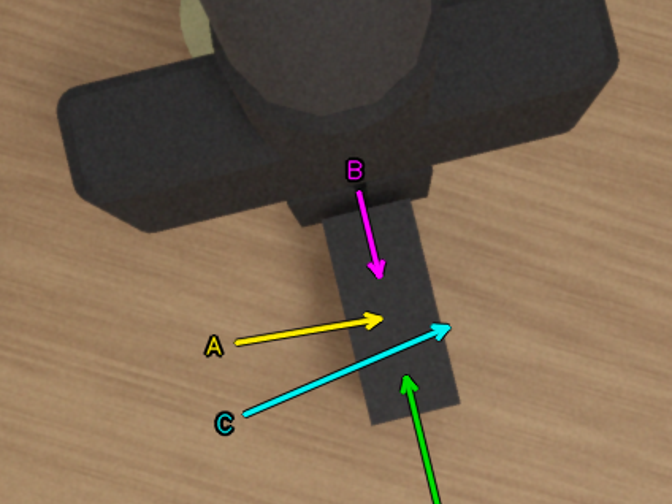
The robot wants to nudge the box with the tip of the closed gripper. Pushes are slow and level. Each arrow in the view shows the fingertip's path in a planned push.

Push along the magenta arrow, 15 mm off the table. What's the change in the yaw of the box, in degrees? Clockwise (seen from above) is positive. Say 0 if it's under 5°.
0

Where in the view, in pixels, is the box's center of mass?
(391, 318)

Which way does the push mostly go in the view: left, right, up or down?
down

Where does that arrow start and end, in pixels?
From (359, 192) to (379, 275)
